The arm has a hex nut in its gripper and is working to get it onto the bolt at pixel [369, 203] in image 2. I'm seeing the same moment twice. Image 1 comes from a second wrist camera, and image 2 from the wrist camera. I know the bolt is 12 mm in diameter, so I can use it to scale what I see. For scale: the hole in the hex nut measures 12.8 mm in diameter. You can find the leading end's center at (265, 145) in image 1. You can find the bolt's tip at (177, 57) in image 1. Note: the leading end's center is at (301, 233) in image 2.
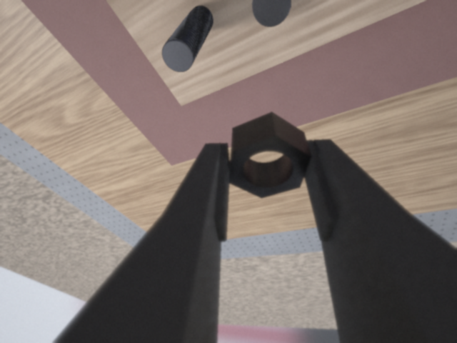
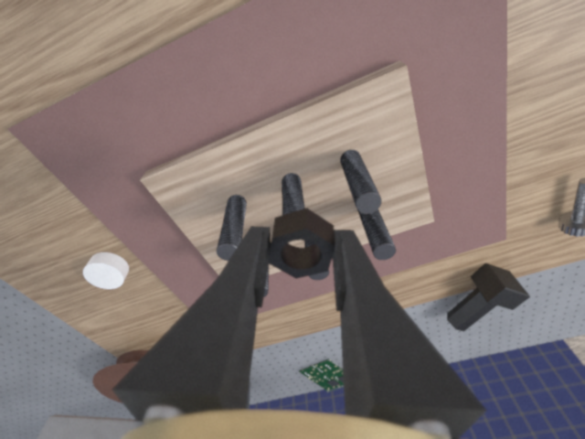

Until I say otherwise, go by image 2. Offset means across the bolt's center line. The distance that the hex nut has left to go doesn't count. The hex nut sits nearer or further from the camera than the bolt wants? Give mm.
Nearer, 21.1 mm.
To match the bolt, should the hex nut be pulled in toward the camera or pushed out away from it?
Pushed out
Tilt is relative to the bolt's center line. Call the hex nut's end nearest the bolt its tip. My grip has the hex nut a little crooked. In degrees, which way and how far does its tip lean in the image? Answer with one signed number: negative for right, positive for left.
-5°
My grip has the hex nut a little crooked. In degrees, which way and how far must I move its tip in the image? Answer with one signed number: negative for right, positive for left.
5°
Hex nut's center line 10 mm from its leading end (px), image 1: (267, 170)
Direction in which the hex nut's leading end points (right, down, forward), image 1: [0.04, -0.70, 0.71]
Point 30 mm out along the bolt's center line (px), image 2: (388, 249)
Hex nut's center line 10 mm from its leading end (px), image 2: (301, 255)
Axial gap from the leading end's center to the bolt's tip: 33.8 mm
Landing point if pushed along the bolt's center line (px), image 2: (296, 181)
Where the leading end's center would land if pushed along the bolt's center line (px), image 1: (267, 86)
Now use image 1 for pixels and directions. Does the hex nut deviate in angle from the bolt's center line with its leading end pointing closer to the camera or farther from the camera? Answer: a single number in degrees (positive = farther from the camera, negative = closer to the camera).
4
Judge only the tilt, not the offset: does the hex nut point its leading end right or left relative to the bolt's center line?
Left
